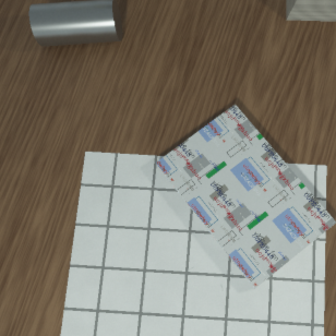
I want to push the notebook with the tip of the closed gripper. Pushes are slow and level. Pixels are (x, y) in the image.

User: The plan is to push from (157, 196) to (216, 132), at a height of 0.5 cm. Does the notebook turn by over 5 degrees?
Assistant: Yes.
